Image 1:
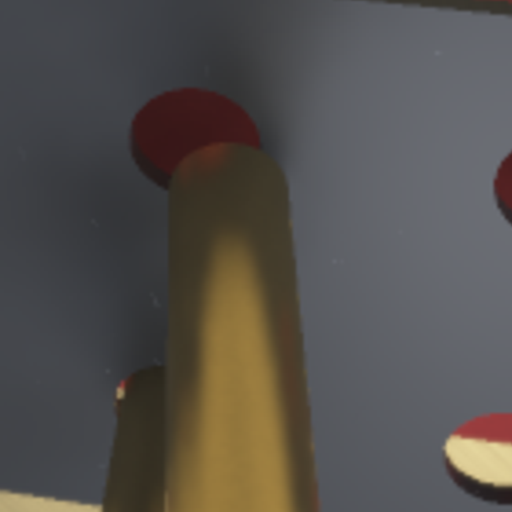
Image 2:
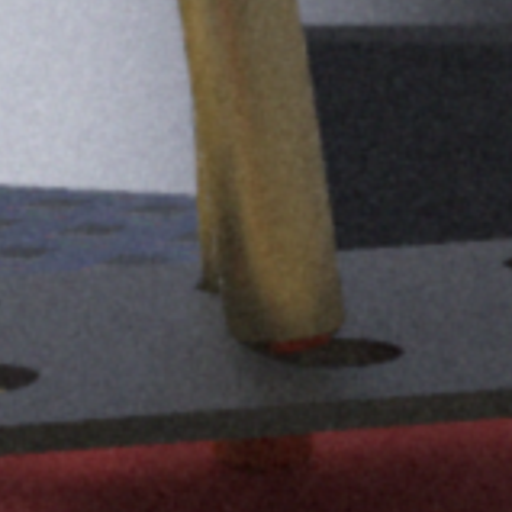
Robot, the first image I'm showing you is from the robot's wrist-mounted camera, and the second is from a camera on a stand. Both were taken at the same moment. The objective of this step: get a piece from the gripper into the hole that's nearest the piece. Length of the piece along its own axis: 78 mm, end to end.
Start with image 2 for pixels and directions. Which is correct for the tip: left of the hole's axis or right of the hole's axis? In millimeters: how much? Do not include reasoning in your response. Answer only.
5 mm left

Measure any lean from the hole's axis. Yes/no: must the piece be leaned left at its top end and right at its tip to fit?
no

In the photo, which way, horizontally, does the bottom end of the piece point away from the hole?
Right

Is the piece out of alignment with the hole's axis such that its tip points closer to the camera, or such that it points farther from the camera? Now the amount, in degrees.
1.1 degrees farther

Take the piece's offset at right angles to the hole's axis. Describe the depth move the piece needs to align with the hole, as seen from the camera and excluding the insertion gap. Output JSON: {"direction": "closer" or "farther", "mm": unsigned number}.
{"direction": "closer", "mm": 3}
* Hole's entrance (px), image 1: (194, 143)
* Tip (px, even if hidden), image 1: (228, 182)
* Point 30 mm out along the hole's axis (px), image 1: (165, 333)
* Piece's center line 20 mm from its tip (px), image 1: (233, 307)
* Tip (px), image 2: (289, 341)
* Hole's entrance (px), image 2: (335, 352)
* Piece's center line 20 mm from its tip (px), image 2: (261, 160)
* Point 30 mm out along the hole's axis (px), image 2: (321, 72)
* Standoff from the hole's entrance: 1 mm
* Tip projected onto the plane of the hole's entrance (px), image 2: (289, 347)
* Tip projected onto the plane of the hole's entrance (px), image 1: (228, 178)

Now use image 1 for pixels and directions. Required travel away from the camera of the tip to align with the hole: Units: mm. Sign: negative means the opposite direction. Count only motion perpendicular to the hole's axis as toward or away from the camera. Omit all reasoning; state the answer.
-4

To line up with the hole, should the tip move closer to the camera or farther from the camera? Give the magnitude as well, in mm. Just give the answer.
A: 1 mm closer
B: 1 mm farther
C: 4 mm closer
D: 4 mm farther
C
